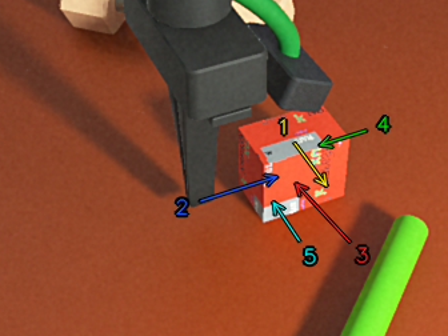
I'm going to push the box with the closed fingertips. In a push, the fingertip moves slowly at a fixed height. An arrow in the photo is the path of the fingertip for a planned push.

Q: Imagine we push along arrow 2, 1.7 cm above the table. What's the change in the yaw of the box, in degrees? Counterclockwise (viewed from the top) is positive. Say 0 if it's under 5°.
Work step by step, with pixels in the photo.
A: The push goes from (200, 201) to (276, 176).
In the photo, it goes mostly right.
The center of mass is at (292, 162). Projected to the push's height, it's at (291, 172).
The push's line passes through the center of mass.
Pushing right, through the center of mass, slides it with almost no turn.
Answer: 0
